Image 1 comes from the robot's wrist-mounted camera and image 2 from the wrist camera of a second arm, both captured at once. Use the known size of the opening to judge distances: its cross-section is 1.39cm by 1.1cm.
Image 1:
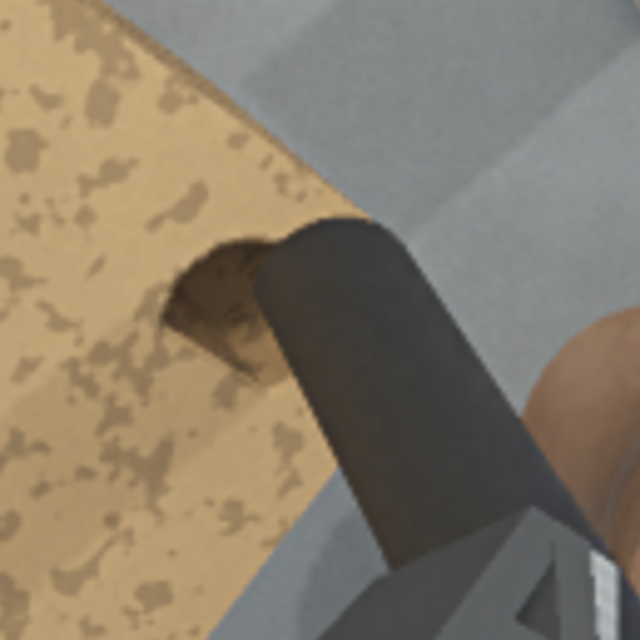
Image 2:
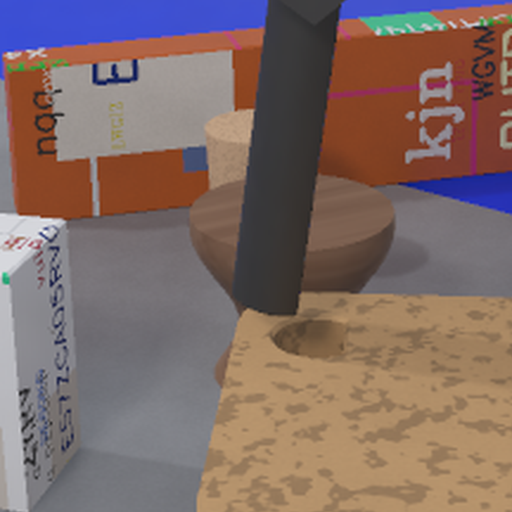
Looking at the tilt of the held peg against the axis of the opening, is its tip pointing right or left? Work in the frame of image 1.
right
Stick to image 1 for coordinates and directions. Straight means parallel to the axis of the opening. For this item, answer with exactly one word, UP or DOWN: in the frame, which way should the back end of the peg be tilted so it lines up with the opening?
UP
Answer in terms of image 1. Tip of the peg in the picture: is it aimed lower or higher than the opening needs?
higher
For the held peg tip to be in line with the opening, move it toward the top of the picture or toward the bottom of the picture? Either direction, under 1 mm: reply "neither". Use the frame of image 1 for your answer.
down
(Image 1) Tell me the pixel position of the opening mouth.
(248, 322)
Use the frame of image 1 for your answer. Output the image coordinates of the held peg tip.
(334, 290)
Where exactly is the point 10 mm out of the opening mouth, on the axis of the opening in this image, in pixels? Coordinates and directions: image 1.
(288, 368)
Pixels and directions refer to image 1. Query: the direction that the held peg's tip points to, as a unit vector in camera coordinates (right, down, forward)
[-0.39, -0.51, 0.77]
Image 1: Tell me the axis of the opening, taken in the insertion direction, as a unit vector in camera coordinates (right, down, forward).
[-0.48, -0.41, 0.78]
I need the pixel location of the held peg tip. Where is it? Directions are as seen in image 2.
(274, 296)
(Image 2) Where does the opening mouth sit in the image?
(318, 335)
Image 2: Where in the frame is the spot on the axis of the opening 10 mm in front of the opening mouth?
(317, 277)
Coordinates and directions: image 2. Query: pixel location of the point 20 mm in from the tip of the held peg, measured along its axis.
(290, 180)
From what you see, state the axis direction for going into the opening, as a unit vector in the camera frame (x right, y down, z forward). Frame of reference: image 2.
[0.06, 0.95, 0.32]
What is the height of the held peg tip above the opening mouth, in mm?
5.8
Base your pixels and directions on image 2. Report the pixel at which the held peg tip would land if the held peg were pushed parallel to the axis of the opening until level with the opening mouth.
(275, 329)
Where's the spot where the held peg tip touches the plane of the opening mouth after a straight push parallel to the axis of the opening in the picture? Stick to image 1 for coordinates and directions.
(310, 266)
